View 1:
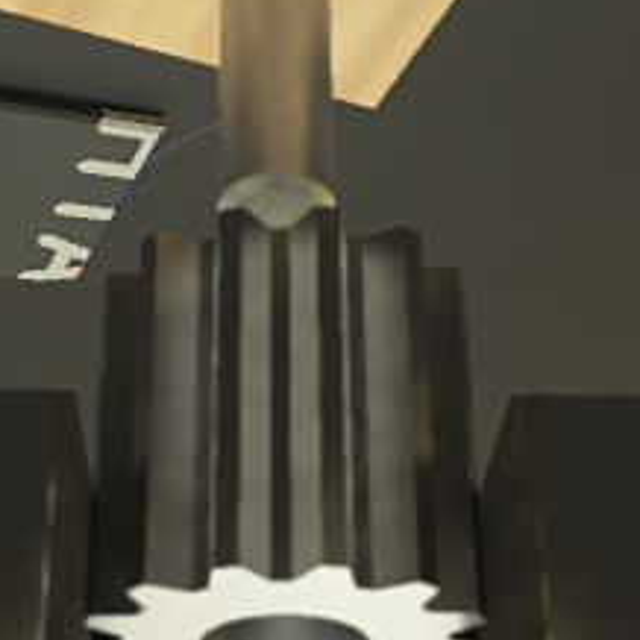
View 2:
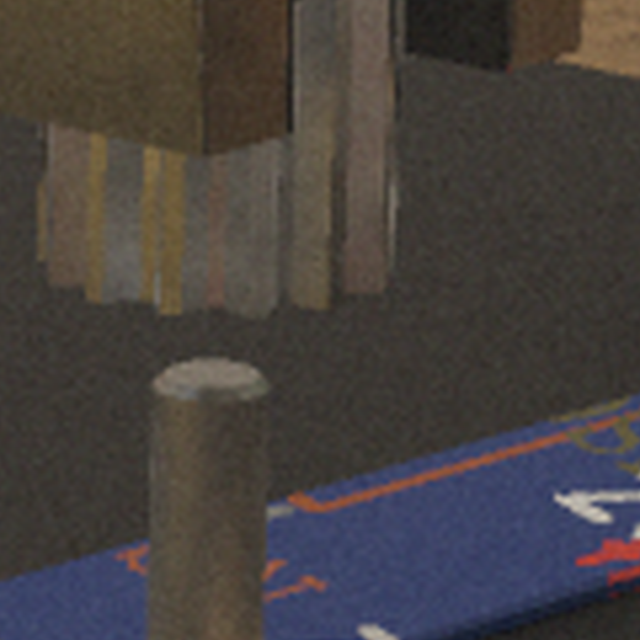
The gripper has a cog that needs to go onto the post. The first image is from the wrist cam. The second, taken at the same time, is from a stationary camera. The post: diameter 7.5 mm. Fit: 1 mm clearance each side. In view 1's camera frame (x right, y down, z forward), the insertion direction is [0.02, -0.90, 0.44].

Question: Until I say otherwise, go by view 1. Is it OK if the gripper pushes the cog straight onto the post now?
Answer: Yes. It's lined up and straight, so push it straight on.
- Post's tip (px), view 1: [276, 219]
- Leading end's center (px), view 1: [283, 311]
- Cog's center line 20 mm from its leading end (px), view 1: [284, 621]
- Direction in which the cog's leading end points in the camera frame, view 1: [0.02, -0.90, 0.44]
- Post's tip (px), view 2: [212, 373]
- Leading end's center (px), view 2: [217, 268]
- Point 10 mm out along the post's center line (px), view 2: [216, 221]
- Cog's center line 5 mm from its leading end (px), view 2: [219, 192]
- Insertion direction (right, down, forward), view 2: [-0.06, 0.97, 0.24]
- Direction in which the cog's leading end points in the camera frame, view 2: [-0.06, 0.97, 0.24]
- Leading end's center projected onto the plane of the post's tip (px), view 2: [214, 376]
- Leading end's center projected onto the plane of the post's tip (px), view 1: [282, 214]
